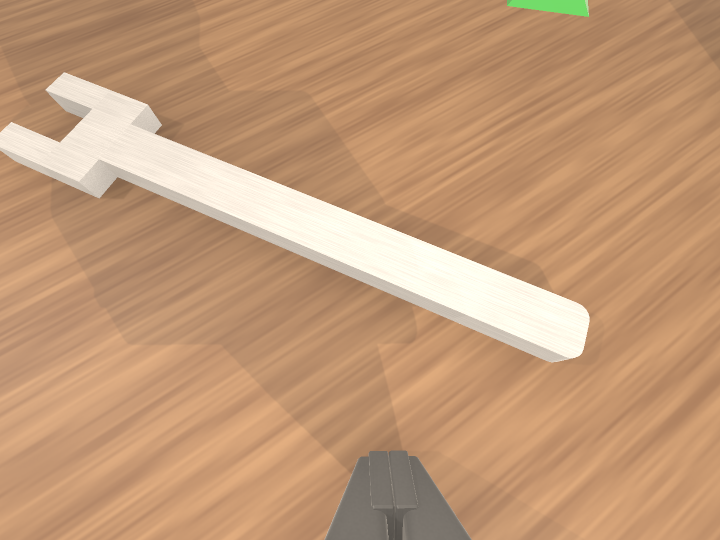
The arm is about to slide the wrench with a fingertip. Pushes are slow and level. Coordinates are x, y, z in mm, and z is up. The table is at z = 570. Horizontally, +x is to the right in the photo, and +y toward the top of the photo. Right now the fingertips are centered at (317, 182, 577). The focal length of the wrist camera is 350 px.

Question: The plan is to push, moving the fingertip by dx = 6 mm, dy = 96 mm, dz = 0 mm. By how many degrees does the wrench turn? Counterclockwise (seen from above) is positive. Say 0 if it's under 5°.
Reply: 16

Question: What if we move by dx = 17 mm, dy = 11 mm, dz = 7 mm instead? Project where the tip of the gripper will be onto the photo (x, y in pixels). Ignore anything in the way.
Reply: (444, 437)

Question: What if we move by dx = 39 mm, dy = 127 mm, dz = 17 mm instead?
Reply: (476, 124)

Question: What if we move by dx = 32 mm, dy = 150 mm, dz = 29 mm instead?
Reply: (462, 58)
